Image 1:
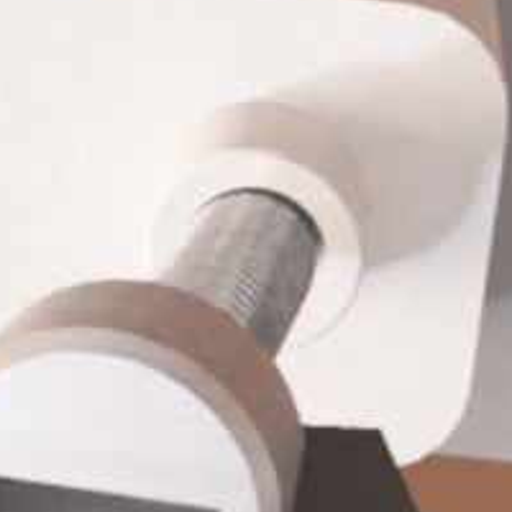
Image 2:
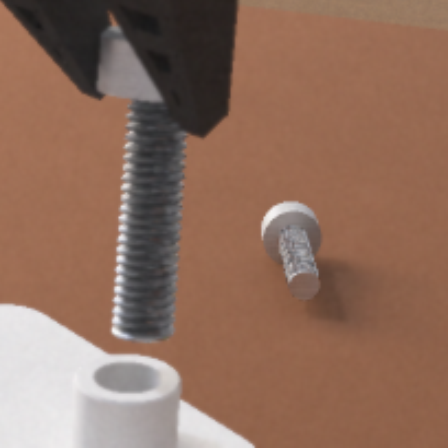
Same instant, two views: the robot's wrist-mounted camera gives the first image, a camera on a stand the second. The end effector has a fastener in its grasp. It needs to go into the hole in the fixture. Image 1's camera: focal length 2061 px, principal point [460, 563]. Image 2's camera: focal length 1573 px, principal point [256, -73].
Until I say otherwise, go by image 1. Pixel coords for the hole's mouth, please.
[254, 256]
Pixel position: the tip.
[250, 258]
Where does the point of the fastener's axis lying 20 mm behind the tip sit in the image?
[196, 345]
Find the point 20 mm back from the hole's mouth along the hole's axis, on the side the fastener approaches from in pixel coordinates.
[234, 368]
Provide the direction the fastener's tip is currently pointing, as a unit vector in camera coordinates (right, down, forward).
[0.08, -0.41, 0.91]
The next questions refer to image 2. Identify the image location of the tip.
[142, 333]
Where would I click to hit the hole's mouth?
[128, 377]
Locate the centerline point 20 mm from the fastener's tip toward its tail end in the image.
[151, 206]
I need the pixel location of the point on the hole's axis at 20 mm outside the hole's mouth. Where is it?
[135, 255]
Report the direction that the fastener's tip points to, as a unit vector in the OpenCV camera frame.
[-0.07, 1.00, 0.03]
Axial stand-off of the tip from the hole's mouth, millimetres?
6.6 mm
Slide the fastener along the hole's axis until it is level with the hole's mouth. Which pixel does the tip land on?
[140, 373]
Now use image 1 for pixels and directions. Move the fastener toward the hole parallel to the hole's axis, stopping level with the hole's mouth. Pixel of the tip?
[256, 225]
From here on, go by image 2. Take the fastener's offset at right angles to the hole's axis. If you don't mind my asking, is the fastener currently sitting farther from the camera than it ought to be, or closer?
farther
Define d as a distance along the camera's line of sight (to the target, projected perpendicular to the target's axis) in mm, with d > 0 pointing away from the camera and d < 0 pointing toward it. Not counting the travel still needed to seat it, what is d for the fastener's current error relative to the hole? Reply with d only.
1.6
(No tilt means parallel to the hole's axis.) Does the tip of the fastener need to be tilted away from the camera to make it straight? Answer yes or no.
yes
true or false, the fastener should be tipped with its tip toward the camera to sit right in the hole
false
